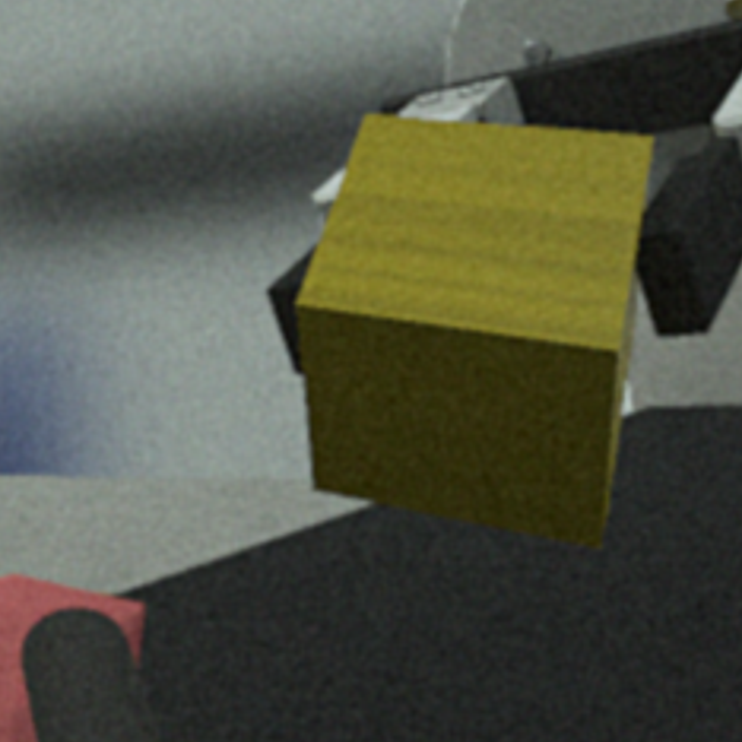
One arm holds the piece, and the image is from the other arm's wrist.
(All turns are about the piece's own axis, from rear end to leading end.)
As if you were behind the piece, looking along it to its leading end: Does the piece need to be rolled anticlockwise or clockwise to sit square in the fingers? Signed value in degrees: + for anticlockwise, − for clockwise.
-21
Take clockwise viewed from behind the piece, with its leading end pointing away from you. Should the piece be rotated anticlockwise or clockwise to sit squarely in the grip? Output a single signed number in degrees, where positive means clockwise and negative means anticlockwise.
21
